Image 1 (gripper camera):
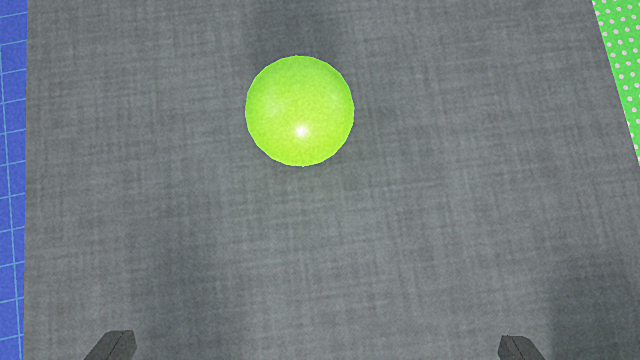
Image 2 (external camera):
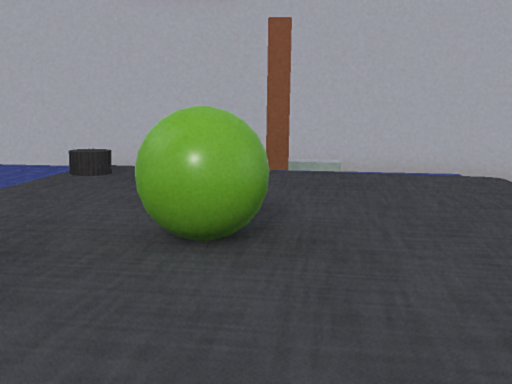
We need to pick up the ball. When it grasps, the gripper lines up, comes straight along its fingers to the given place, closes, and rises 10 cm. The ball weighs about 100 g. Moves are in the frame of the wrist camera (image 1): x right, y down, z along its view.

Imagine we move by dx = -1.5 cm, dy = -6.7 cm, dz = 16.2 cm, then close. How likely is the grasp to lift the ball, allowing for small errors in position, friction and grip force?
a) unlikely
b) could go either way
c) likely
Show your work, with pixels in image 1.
Open fingertips: (233, 126) and (357, 128)
Their height above the table: 4.0 cm
Way in: clear.
The fingers overlap it by 2.2 cm from their tips.
Width at the pads: 6.2 cm
Once gripped, the pads press on it about 20° from head-on.
Weight: about 100 g
Center of mass: (299, 112)
The pads can hold that.
Answer: c
